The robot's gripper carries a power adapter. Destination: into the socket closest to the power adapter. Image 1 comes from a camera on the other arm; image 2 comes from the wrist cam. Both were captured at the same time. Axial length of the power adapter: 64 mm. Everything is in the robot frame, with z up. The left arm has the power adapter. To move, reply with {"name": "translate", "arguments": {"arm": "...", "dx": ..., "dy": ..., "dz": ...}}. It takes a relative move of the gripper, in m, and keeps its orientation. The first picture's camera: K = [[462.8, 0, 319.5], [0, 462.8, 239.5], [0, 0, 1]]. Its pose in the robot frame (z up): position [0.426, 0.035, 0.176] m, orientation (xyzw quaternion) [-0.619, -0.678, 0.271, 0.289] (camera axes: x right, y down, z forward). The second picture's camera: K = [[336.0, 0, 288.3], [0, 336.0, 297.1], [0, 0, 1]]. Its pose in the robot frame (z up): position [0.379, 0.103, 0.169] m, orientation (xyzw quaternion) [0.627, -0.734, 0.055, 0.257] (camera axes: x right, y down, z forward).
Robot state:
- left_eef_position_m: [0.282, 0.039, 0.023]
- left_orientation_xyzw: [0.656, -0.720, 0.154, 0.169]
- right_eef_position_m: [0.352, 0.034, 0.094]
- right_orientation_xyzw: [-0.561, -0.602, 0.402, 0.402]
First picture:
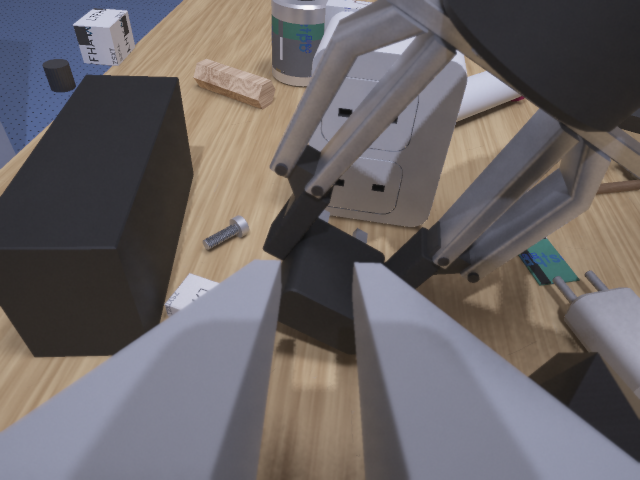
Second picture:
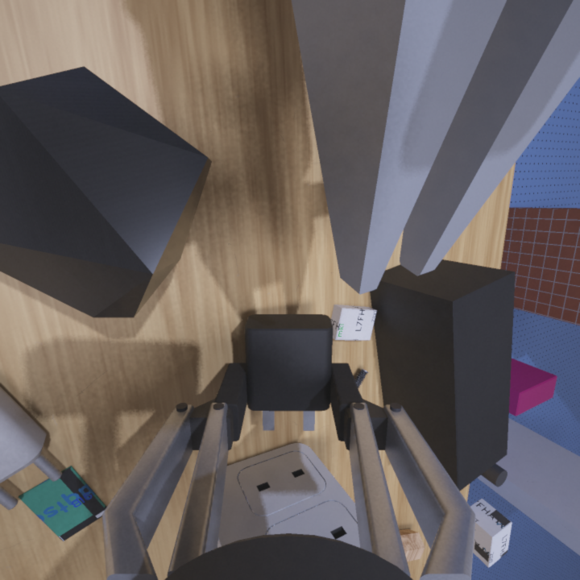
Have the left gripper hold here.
{"name": "translate", "arguments": {"arm": "left", "dx": 0.000, "dy": 0.000, "dz": 0.000}}
